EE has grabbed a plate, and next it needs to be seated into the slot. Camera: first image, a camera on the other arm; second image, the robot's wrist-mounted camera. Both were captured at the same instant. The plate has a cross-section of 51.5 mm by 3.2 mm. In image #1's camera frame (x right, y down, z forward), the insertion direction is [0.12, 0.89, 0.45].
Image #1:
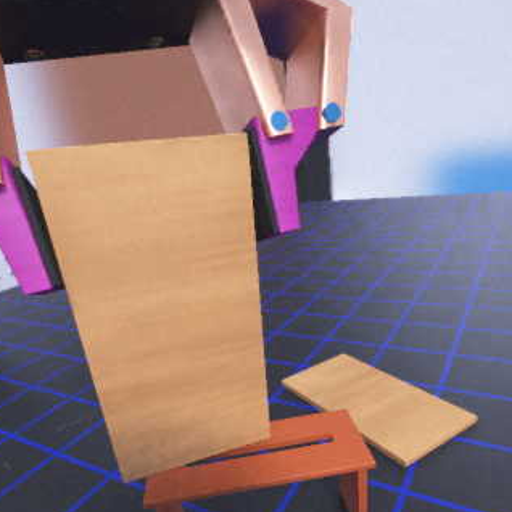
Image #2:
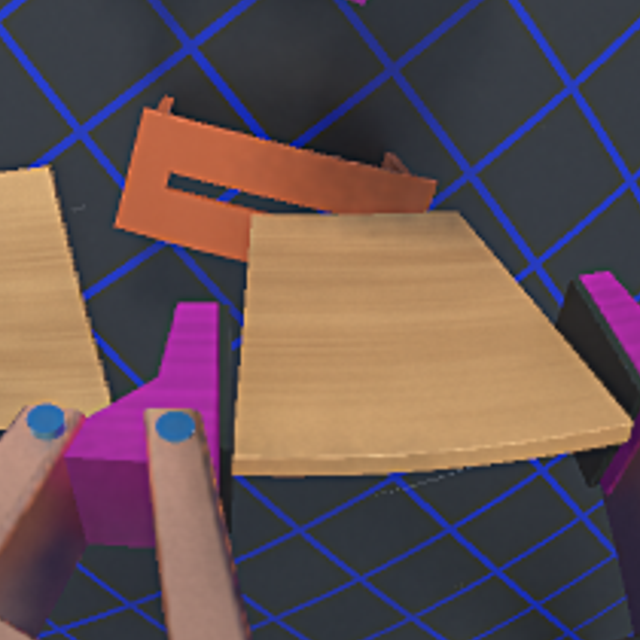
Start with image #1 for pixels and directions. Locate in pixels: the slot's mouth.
[260, 450]
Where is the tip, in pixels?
[199, 456]
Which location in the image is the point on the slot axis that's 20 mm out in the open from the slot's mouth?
[253, 403]
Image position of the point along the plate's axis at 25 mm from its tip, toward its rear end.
[189, 395]
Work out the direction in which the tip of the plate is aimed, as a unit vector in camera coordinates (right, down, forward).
[0.07, 0.88, 0.46]
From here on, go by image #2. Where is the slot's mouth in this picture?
[270, 207]
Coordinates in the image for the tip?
[355, 220]
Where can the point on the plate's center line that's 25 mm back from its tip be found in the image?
[369, 256]
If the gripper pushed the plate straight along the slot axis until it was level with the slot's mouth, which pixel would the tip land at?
[353, 214]
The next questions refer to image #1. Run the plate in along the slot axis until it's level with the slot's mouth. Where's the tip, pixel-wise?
[202, 465]
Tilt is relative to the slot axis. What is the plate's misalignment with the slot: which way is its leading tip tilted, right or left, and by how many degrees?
Left, 3 degrees
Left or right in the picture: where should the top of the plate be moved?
Left
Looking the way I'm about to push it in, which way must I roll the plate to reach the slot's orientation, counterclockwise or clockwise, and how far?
Clockwise, 15°.
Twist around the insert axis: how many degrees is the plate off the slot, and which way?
15°, counterclockwise
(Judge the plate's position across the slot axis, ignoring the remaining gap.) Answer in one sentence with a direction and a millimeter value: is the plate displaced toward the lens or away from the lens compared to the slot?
It is displaced 1.7 mm toward the lens.
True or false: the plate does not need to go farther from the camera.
False
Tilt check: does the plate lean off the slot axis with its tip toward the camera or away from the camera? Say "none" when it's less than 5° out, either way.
none
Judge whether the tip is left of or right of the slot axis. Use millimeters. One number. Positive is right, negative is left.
-21.1
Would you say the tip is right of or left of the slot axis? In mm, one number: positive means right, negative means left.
-21.1
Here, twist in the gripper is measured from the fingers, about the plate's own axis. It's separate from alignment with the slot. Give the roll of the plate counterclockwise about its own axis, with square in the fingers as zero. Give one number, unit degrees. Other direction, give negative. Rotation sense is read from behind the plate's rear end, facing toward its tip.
0
